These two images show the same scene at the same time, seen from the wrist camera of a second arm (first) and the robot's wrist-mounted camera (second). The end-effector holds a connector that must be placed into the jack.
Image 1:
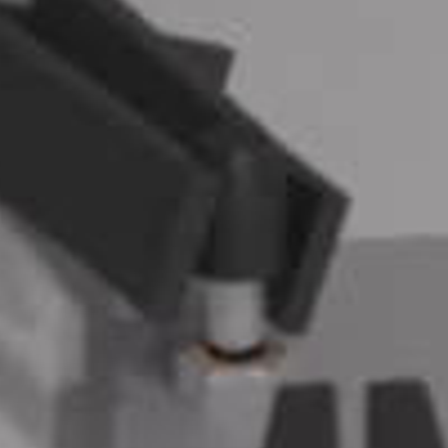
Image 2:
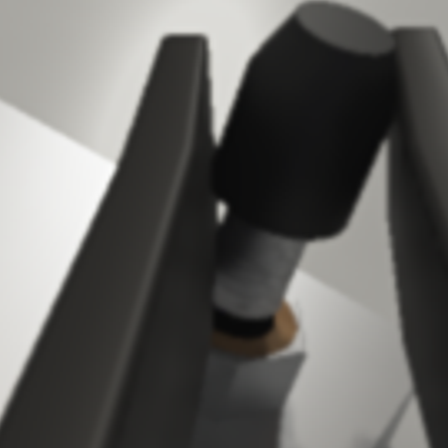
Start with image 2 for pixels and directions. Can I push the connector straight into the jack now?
Yes. It's lined up and straight, so push it straight in.
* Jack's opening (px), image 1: [235, 349]
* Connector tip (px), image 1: [235, 341]
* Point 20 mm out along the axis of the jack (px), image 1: [233, 234]
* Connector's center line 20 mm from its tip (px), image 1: [234, 225]
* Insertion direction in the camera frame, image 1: [0.03, 0.85, 0.52]
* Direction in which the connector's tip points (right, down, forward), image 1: [0.02, 0.85, 0.53]
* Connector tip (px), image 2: [237, 298]
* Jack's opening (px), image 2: [233, 309]
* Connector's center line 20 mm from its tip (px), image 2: [297, 146]
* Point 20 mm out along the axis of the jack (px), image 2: [293, 159]
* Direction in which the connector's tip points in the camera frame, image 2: [-0.28, 0.84, 0.47]
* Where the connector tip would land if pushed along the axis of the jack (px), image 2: [232, 309]
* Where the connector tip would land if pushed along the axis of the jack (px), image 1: [235, 349]
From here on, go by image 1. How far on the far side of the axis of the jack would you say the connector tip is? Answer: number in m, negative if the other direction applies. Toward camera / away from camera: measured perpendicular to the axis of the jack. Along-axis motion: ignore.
0.000
